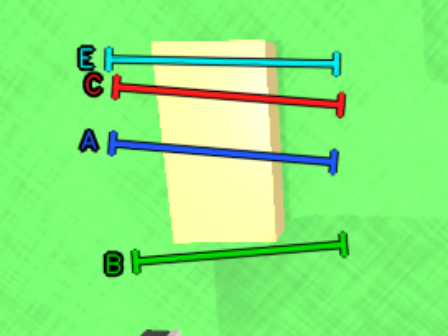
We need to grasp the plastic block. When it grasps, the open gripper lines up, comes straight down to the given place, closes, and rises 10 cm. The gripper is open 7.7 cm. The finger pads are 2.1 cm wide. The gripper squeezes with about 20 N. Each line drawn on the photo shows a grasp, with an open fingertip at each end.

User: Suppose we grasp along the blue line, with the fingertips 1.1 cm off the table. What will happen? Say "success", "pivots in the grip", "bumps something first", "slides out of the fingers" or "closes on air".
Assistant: success
